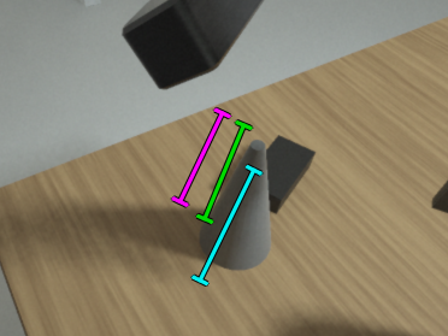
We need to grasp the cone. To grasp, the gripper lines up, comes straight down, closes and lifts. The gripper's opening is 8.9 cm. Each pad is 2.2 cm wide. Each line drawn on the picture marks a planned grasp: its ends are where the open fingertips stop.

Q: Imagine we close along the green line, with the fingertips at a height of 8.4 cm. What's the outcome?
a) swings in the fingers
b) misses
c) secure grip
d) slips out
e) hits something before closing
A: d
